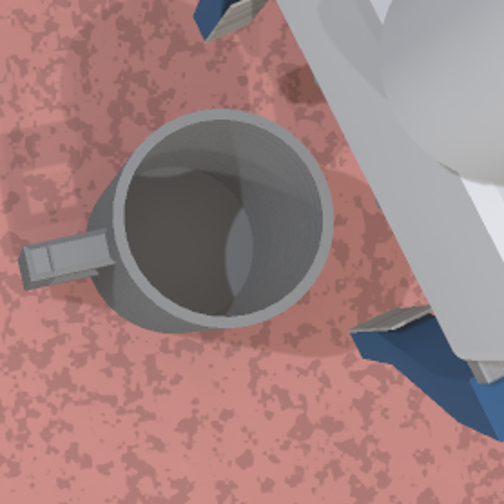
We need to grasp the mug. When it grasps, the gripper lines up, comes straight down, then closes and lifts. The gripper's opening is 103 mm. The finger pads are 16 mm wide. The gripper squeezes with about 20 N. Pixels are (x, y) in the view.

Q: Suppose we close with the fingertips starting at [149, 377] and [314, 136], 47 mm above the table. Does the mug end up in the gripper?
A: Yes
